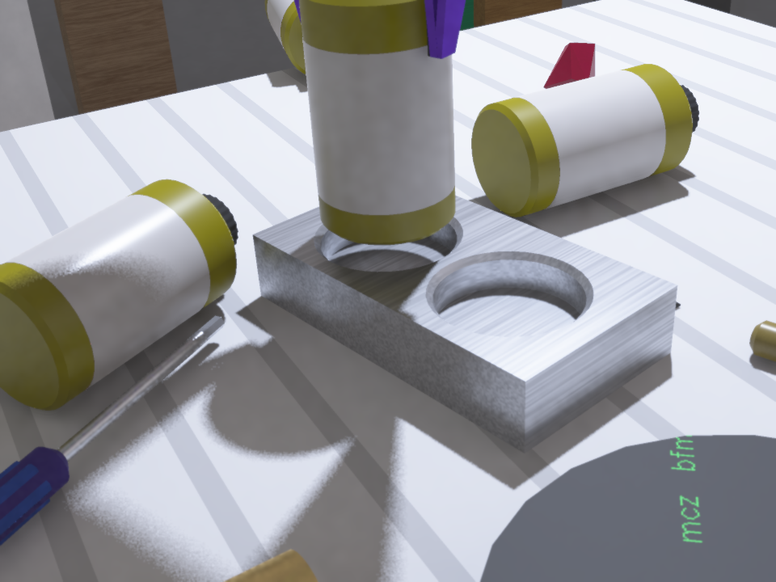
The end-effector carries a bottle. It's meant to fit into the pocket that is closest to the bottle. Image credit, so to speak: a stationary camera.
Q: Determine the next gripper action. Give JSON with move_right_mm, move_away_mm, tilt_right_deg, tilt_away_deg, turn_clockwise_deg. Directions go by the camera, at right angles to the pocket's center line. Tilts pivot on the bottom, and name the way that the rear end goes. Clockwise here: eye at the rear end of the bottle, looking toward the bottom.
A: {"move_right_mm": -0.3, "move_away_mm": 0.0, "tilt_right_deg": 0, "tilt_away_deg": 0, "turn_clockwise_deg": 0}
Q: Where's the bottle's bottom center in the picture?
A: [388, 216]
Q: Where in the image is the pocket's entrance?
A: [388, 234]
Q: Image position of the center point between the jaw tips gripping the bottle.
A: [376, 41]
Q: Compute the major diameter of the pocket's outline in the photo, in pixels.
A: 137
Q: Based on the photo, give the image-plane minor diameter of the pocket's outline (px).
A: 63
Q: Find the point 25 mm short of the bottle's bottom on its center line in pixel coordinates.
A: [383, 144]
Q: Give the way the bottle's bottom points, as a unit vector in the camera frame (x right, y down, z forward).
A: [0.05, 0.86, 0.51]
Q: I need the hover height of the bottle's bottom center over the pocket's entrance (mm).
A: 6.8
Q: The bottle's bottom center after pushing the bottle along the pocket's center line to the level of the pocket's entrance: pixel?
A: [389, 234]
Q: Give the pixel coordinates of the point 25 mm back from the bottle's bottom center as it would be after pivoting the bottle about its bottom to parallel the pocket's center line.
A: [383, 144]
